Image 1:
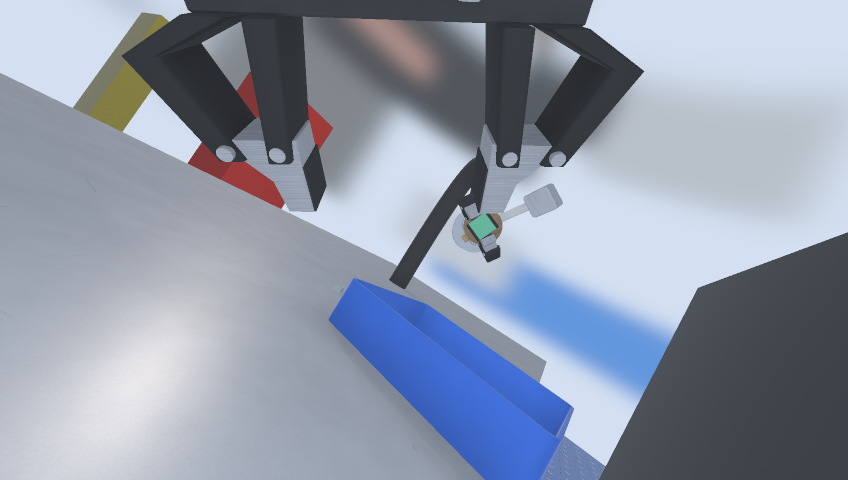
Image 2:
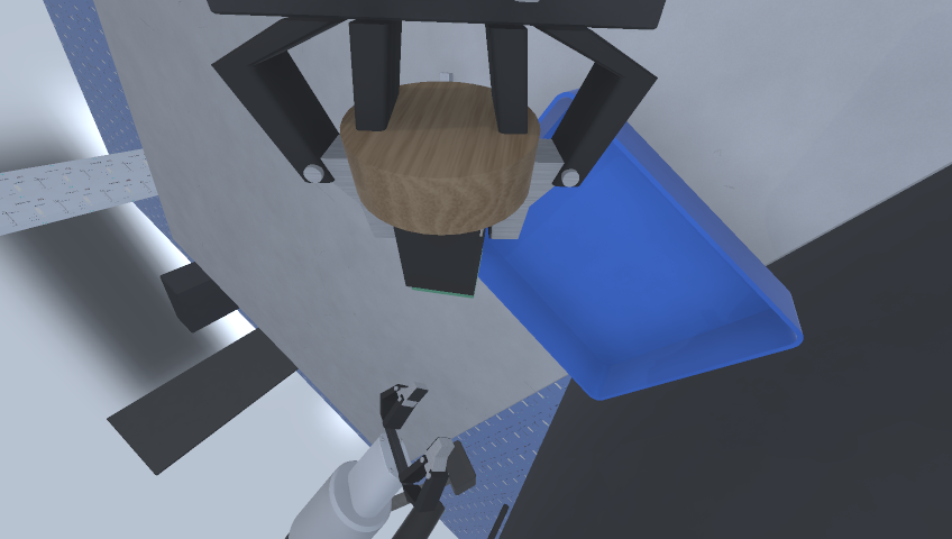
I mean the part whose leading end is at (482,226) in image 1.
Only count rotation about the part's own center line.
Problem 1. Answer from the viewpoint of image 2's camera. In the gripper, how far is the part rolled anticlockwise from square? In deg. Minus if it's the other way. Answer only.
-10
